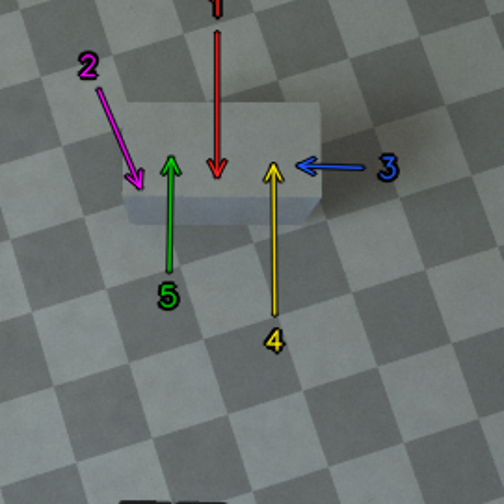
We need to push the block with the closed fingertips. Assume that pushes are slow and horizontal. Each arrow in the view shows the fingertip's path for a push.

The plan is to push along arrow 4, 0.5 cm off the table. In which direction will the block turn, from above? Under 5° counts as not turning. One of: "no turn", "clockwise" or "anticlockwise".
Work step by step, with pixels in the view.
The push goes from [274, 314] to [273, 165].
In the view, it goes mostly up.
The center of mass is at [218, 167]. Projected to the push's height, it's at [216, 180].
The push's line passes right of the center of mass.
Pushing up, right of the center of mass, turns it counterclockwise.
Answer: anticlockwise
